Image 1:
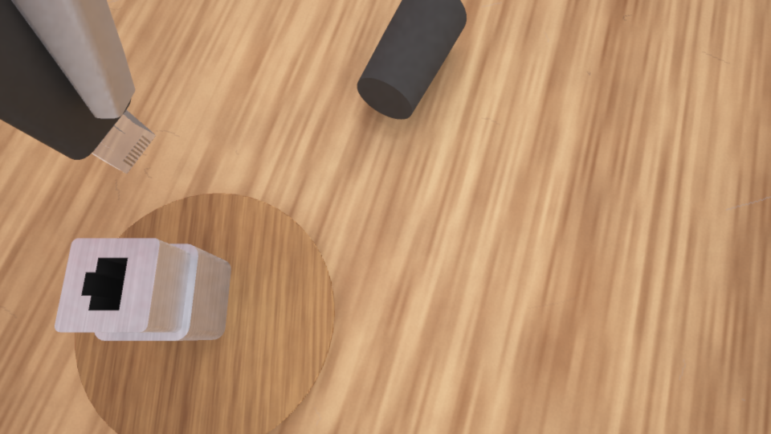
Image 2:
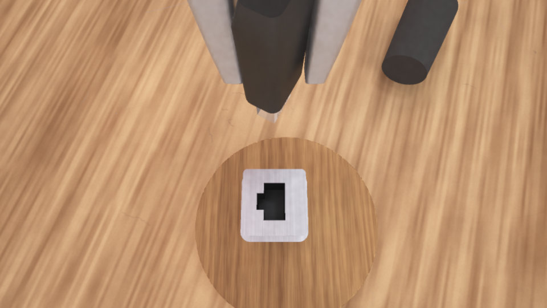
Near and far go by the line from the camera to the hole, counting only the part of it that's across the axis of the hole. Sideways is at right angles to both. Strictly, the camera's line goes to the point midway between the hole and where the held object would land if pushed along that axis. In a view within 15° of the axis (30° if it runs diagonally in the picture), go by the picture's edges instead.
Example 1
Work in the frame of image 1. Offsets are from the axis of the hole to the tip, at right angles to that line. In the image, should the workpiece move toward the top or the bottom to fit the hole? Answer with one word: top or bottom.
bottom
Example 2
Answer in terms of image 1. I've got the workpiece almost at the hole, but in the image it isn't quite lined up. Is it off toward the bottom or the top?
top
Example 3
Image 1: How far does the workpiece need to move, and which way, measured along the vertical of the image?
29.9 mm toward the bottom
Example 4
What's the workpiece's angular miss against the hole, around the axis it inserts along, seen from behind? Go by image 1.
28 degrees clockwise
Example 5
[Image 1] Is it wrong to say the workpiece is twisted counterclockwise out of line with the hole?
Yes
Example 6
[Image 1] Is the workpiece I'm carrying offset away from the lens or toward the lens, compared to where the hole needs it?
It's offset away from the lens.
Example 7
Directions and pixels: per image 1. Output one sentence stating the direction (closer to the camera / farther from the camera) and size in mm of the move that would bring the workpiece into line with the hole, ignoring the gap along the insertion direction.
Move it 13.3 mm closer to the camera.
